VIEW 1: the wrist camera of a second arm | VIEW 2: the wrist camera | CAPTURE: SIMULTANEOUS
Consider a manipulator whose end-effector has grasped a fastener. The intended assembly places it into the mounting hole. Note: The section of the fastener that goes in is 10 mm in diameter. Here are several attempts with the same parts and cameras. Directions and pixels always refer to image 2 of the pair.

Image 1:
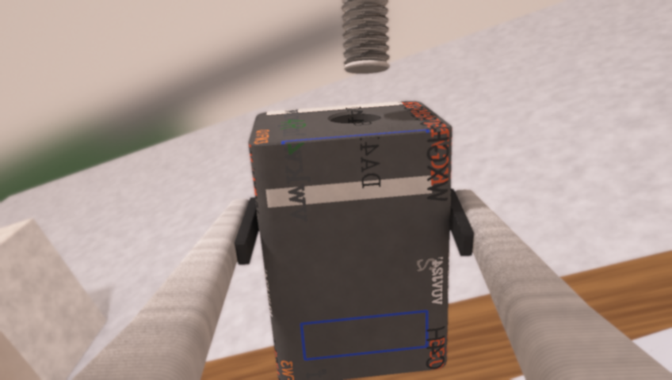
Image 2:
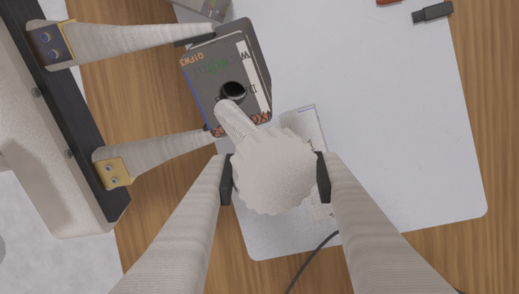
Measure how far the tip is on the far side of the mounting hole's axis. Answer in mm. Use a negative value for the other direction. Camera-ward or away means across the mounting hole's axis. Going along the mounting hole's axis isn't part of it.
3.9
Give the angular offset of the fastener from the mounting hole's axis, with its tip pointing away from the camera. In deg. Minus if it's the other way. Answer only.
9.0
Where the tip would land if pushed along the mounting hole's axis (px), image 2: (227, 101)

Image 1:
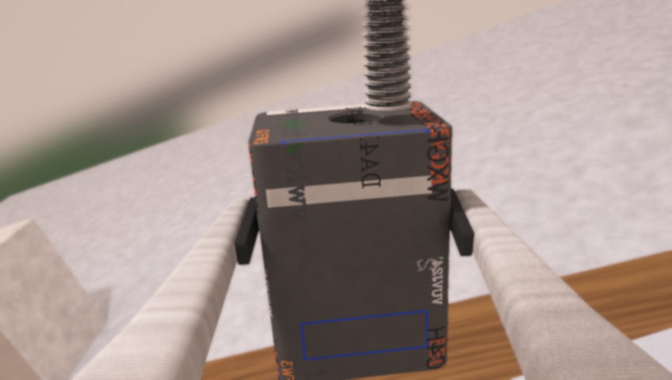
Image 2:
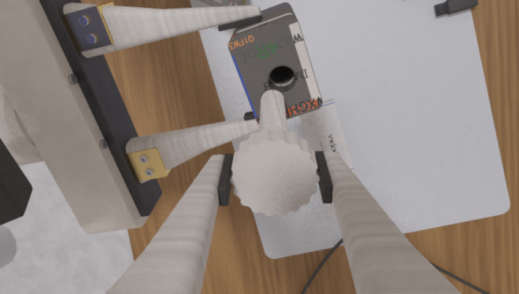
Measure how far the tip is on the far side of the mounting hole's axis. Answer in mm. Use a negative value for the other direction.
7.6
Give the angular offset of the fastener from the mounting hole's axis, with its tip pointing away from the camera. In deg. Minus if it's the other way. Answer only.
0.0
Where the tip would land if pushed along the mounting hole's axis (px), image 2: (272, 98)

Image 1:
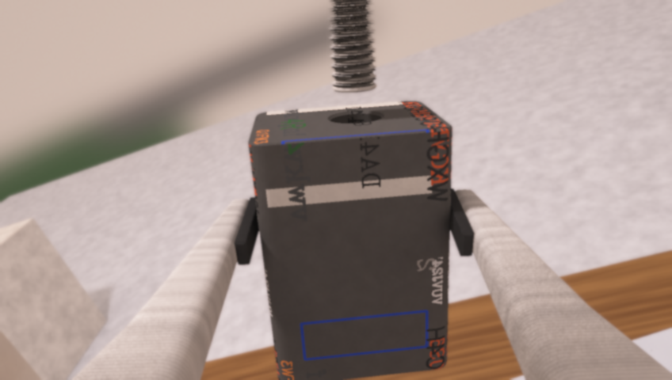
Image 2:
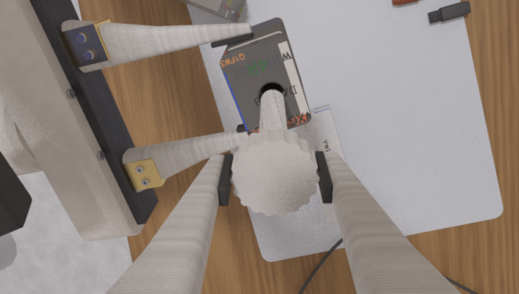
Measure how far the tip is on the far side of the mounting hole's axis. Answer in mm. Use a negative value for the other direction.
0.0
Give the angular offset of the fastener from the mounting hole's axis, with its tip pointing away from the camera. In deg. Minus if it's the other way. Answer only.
0.0
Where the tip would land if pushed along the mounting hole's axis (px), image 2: (272, 95)

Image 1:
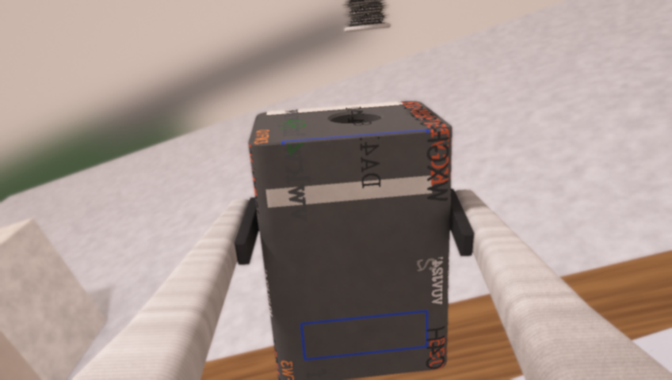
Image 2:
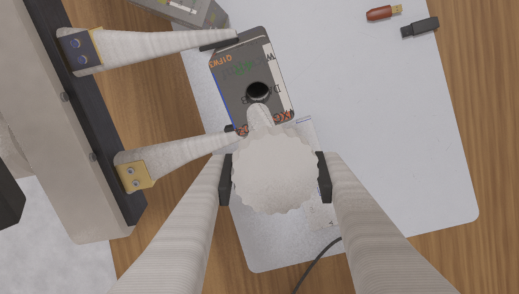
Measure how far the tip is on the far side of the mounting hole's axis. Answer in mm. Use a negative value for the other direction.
3.4
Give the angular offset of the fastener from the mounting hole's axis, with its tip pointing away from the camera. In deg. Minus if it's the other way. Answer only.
2.9
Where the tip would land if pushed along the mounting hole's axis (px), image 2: (256, 101)
